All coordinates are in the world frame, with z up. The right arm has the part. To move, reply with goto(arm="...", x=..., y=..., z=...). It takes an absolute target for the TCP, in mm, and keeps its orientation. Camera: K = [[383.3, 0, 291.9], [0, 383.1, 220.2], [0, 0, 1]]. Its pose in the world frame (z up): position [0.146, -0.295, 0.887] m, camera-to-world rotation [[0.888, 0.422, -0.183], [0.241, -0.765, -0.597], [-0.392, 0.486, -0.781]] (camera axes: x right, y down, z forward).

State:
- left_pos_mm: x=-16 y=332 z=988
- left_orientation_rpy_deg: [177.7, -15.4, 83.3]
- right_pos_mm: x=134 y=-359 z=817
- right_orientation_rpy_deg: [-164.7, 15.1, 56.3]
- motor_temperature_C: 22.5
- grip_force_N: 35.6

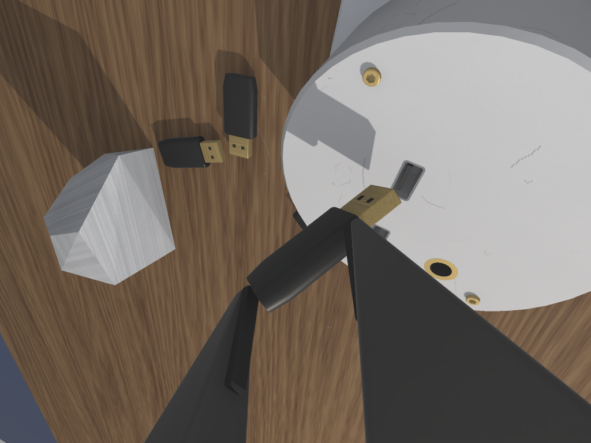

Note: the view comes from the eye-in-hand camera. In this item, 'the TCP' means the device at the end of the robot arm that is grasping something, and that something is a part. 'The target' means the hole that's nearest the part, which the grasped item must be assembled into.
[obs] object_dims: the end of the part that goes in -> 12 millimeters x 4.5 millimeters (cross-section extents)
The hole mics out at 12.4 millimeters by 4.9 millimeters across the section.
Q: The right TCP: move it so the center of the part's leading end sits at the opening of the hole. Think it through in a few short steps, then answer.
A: Now at x=134 y=-359 z=817
Move by x=4 y=2 z=-7
x: 134 + 4 = 138
y: -359 + 2 = -357
z: 817 - 7 = 810
=> goto(arm="right", x=138, y=-357, z=810)
